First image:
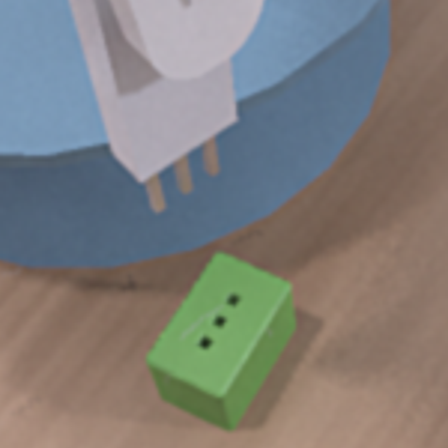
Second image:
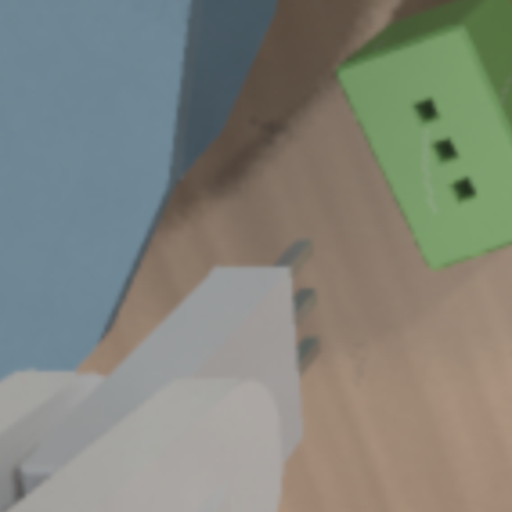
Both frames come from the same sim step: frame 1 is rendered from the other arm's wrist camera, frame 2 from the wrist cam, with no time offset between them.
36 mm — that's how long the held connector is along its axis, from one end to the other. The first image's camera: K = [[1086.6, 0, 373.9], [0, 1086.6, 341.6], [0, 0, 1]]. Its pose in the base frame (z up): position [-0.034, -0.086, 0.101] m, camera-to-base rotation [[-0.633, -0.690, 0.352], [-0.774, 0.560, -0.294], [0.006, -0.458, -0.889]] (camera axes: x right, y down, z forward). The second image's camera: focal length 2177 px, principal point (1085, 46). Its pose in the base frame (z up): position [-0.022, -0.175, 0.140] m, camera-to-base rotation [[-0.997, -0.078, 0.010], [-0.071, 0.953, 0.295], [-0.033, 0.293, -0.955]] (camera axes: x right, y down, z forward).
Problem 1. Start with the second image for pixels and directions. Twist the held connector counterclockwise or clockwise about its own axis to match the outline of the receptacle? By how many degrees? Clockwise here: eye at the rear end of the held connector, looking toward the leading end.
Counterclockwise, 21.7°
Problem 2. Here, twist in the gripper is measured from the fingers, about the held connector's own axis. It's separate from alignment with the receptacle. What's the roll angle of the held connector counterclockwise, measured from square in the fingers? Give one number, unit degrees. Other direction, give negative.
0.0
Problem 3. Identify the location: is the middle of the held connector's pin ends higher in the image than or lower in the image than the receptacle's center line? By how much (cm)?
0.00 cm
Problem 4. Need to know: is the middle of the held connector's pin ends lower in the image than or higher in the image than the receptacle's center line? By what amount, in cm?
0.00 cm
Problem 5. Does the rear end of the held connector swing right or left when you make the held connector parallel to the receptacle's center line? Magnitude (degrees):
Left, 2.5°
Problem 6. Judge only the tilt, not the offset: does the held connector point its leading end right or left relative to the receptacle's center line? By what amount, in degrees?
Left, 2.5°
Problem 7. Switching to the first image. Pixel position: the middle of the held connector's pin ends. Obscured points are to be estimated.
(185, 189)
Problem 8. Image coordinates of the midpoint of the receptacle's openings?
(219, 320)
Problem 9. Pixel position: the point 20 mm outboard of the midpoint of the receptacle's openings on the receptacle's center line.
(197, 234)
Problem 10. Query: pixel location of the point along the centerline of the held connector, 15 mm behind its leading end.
(167, 96)
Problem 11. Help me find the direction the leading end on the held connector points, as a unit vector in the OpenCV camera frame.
[-0.05, 0.44, 0.90]
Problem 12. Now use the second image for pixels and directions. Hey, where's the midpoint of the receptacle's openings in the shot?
(444, 151)
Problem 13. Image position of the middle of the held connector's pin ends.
(308, 296)
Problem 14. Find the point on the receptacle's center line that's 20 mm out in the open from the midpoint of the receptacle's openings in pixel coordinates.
(354, 247)
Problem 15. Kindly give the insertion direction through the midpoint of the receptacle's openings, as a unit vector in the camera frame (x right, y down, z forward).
[0.03, -0.29, 0.96]
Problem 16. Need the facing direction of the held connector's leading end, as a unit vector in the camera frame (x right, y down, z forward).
[-0.01, -0.28, 0.96]
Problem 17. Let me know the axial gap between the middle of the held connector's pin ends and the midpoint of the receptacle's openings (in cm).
2.86 cm
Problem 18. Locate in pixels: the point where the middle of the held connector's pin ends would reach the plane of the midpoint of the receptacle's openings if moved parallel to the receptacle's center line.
(443, 150)
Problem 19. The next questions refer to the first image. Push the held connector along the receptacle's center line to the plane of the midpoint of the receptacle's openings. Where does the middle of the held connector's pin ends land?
(219, 320)
